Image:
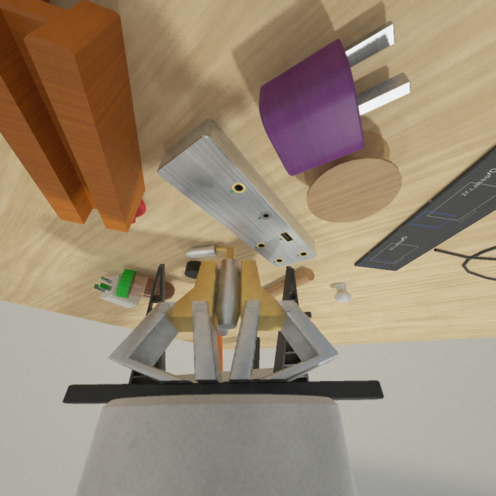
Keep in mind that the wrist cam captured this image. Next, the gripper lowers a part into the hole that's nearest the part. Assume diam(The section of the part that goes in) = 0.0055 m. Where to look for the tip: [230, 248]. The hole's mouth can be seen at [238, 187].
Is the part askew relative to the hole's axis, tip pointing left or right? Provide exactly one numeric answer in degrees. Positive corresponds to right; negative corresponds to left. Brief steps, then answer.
Tip at [230, 248]
30 mm back along its center line: [228, 297]
If it were straight, that would be at [224, 299]
The difference has a component of 3.6 px right
At about 2.02 px/mm, that's 3.6 / 2.02 = 1.8 mm
Its rear end leans asin(1.8 / 30) = 3° that way, so its tip points left
Final answer: -3

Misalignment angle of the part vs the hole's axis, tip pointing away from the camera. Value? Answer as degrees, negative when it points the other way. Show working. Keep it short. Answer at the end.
If it were straight, the part would be seen about 59° from end-on
It's seen about 54° from end-on
Its rear end leans 59 - 54 = 5° towards the camera, so its tip points away from the camera
Final answer: +5

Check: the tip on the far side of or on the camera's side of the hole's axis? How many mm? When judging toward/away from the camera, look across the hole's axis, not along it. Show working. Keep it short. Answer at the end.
Tip at [230, 248], hole at [238, 187]
Gap along the axis ≈ 40.8 mm
Pushed straight in, it lands at [236, 196]
Its miss has a component of 8.5 px away from the camera
Scale that way ≈ 1.12 px/mm
Offset = 8.5 / 1.12 = 7.6 mm
Final answer: far side, 7.6 mm
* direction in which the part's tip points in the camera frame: [-0.01, -0.81, 0.59]
